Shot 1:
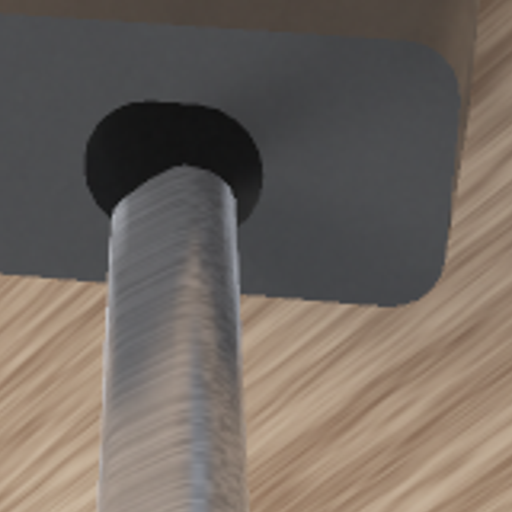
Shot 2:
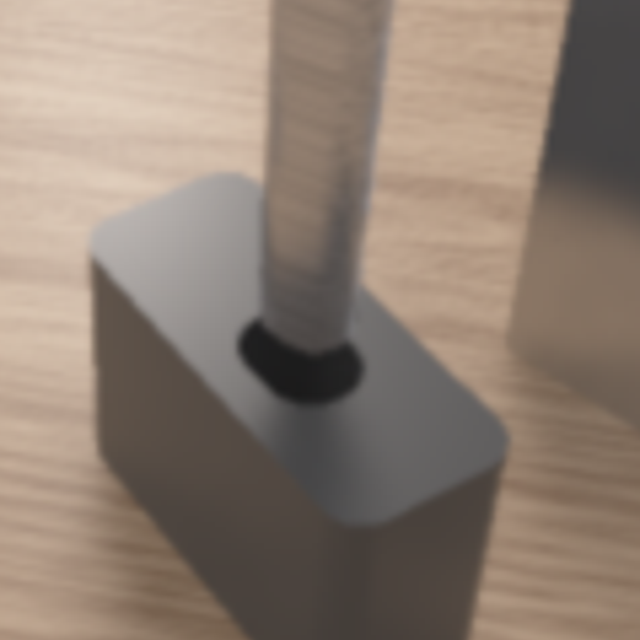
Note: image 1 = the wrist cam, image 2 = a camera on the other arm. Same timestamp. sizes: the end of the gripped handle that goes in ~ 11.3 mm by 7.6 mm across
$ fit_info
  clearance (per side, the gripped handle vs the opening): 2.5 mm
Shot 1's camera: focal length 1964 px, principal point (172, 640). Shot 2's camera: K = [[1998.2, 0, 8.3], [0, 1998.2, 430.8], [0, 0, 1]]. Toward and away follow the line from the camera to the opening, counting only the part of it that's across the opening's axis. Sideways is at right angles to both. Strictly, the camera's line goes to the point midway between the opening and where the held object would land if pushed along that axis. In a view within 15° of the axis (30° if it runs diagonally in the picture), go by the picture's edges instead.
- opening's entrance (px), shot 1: (173, 171)
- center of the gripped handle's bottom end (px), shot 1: (172, 194)
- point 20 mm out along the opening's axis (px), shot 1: (130, 258)
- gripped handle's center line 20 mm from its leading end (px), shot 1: (172, 318)
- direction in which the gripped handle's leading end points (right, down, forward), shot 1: [0.00, -0.67, 0.74]
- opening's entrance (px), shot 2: (300, 356)
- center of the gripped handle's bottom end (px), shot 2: (305, 331)
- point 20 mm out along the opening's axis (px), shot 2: (310, 229)
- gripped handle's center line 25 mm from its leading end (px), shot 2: (315, 205)
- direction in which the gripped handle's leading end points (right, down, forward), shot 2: [0.09, 0.48, 0.87]
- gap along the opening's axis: 5 mm
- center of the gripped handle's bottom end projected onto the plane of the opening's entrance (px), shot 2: (303, 361)
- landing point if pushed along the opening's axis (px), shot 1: (182, 174)
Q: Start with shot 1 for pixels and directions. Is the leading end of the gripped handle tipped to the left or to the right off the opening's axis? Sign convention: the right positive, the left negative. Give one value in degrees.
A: -13
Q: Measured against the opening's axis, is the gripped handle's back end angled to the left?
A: no
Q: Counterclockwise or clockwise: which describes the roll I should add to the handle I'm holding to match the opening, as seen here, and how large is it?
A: Clockwise, 30°.
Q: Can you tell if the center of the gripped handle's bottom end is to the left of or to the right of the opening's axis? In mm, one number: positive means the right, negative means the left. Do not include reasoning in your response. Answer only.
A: +1
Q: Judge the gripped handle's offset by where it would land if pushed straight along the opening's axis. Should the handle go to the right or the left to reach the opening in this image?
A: The left
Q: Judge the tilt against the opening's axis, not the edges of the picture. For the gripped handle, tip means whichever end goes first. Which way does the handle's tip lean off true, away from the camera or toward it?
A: Toward
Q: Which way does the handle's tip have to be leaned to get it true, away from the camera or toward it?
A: Away
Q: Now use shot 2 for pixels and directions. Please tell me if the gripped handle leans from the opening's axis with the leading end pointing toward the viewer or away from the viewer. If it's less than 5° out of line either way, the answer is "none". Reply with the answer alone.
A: away
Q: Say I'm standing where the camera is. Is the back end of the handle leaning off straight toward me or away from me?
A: Toward
